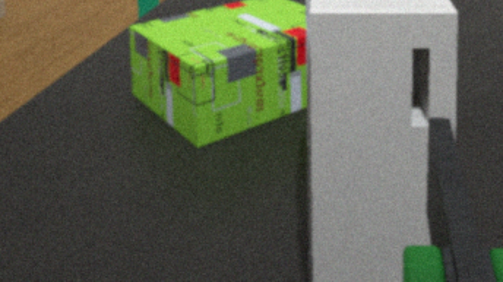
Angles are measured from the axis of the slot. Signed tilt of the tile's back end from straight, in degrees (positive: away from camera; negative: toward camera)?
+4.4°
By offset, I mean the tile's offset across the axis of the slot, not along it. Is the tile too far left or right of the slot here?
left
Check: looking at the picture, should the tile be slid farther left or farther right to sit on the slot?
Farther right
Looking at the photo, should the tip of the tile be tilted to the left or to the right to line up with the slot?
To the left.
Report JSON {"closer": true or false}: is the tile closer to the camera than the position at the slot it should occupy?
{"closer": true}
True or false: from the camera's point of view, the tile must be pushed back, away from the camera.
True
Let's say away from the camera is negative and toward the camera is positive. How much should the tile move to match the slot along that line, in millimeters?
-3.4 mm
